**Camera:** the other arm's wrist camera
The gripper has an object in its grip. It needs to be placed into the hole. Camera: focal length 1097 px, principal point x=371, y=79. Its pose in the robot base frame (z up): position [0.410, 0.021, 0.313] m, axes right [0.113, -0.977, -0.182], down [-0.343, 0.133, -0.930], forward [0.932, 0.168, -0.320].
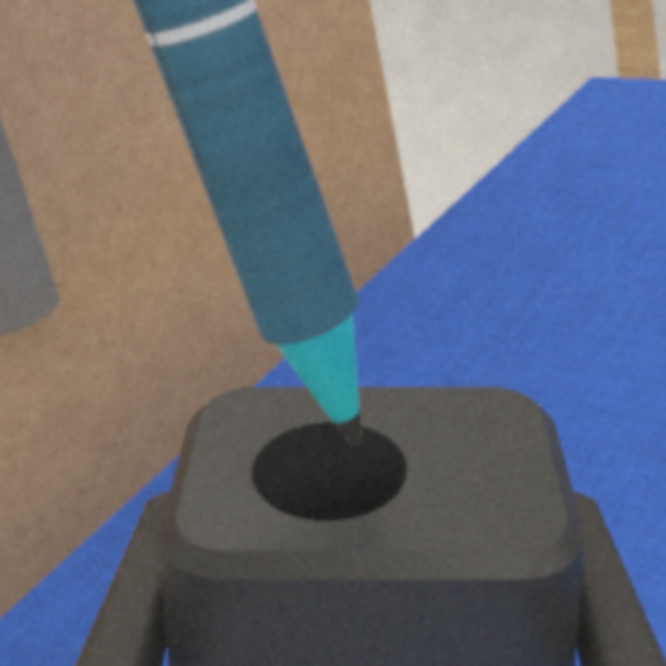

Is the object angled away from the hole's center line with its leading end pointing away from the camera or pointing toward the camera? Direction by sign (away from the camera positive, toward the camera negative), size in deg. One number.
-3.5
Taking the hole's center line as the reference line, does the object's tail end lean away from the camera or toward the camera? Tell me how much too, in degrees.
away, 3.5 degrees
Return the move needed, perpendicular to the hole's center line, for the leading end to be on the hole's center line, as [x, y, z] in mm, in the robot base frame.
[0.5, 2.9, 0.5]
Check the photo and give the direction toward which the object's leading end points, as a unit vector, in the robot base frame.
[-0.06, -0.14, -0.99]
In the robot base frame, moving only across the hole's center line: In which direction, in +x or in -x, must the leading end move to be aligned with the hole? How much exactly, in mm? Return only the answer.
0 mm
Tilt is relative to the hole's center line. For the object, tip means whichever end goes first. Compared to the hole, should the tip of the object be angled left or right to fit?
Left.
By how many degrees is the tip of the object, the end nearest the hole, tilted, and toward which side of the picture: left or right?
17.7° to the right
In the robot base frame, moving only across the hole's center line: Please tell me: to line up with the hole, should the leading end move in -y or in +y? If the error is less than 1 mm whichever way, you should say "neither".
+y
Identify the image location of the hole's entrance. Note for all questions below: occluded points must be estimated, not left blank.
x=329, y=468
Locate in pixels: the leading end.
x=356, y=444
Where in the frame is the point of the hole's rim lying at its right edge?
x=407, y=466
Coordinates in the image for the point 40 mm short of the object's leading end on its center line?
x=226, y=89
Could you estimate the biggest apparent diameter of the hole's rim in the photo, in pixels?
155 px
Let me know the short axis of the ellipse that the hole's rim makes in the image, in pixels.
99 px
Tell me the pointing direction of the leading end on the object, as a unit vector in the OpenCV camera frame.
[0.31, 0.92, 0.23]
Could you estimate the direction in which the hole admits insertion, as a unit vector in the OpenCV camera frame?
[0.00, 0.96, 0.30]
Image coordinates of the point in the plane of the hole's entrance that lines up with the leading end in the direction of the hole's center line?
x=356, y=472
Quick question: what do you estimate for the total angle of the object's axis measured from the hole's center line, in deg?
18.1 degrees
